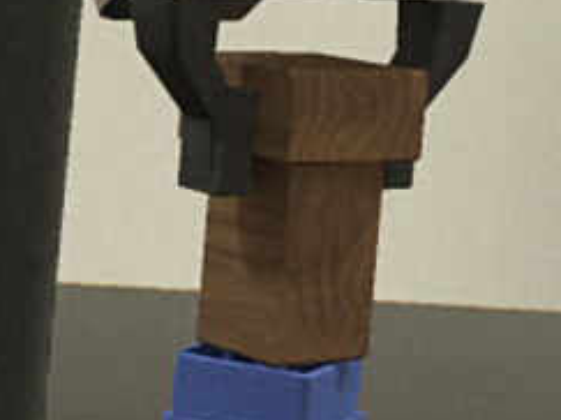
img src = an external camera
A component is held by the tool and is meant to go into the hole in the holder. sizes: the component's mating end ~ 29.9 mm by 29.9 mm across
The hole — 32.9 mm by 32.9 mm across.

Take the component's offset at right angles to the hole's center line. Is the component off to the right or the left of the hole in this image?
The right
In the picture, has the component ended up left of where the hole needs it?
No
